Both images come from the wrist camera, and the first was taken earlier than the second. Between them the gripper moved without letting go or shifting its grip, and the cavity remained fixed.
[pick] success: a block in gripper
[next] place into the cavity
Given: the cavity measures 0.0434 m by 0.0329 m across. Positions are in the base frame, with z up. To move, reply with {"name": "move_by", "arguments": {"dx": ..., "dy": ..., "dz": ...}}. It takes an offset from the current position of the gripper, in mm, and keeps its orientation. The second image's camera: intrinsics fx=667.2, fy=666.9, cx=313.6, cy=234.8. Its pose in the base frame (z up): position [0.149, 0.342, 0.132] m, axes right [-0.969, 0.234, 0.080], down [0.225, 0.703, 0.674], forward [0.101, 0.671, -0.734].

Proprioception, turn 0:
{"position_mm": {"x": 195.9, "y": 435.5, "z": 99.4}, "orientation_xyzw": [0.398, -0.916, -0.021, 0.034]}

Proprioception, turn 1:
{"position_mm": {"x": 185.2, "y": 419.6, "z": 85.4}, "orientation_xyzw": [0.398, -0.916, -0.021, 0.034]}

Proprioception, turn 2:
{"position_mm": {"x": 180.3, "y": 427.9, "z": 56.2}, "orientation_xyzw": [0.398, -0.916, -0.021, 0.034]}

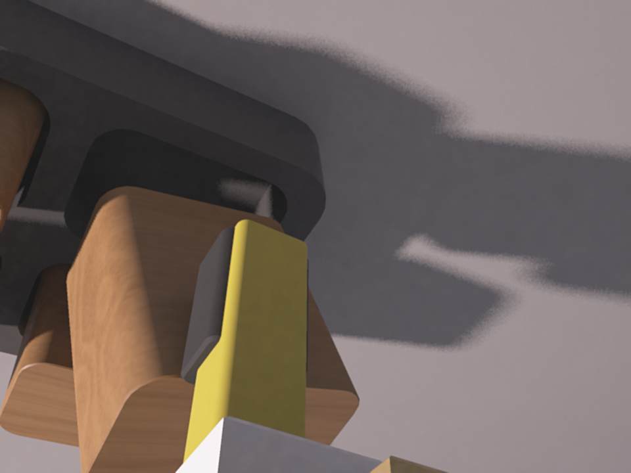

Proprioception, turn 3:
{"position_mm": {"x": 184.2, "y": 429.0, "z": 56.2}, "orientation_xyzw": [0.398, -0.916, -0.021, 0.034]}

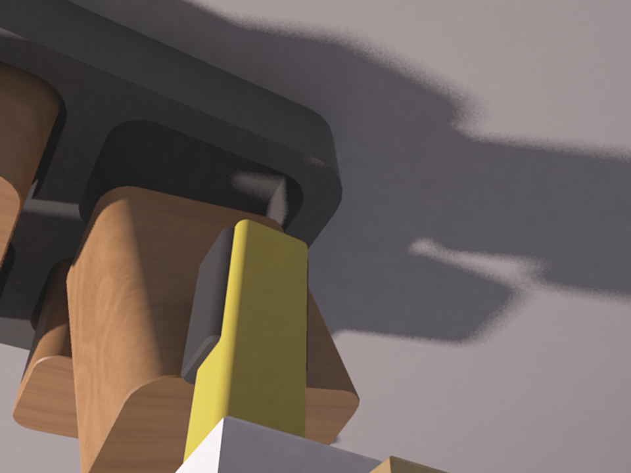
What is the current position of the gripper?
{"x": 184.2, "y": 429.0, "z": 56.2}
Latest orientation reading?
[0.398, -0.916, -0.021, 0.034]
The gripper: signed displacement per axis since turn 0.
{"x": -11.7, "y": -6.5, "z": -43.2}
